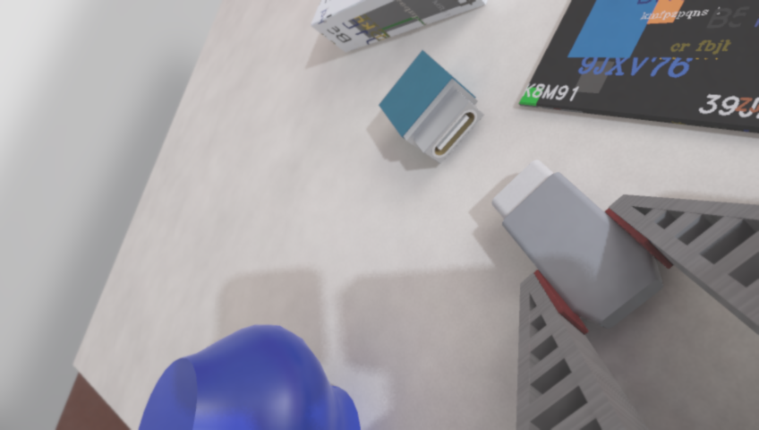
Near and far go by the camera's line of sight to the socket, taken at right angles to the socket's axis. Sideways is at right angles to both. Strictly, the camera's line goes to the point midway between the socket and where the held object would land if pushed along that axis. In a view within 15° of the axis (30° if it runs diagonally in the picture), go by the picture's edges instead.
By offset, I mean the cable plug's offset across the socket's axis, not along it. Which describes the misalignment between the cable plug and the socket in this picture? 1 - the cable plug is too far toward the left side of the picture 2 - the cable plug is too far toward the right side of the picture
2

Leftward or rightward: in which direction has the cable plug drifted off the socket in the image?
Rightward

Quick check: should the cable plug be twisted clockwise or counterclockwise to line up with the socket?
counterclockwise

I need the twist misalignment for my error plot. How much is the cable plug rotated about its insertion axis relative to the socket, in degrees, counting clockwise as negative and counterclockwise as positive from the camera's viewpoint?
-2.9°

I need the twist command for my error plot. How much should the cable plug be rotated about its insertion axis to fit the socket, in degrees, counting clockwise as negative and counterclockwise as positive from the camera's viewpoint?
2.9°
